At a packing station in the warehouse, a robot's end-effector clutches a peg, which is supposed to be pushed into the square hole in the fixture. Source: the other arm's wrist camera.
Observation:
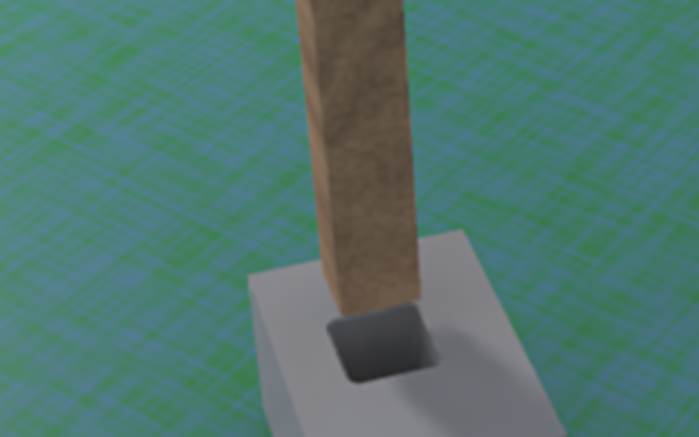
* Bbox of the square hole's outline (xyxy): [326, 302, 443, 384]
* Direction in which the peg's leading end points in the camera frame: [0.02, 0.81, 0.58]
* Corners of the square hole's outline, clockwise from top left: [326, 322], [416, 302], [443, 362], [350, 384]

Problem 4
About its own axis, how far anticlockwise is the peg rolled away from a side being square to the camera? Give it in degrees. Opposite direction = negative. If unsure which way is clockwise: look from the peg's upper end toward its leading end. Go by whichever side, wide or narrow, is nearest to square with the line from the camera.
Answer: 13
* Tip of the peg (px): [371, 284]
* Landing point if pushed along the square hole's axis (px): [373, 316]
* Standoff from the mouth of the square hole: 6.8 mm

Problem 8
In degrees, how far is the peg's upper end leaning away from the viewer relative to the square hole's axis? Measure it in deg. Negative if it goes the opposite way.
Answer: 4
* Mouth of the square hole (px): [384, 342]

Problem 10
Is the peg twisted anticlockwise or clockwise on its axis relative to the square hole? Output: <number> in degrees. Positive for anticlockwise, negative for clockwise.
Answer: 0
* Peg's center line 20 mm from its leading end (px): [363, 179]

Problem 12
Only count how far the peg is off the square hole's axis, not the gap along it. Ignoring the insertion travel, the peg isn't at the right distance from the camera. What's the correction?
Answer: Bring it closer to the camera.

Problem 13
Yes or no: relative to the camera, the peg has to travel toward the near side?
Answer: Yes
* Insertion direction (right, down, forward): [0.00, 0.77, 0.64]
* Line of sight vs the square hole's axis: 48°
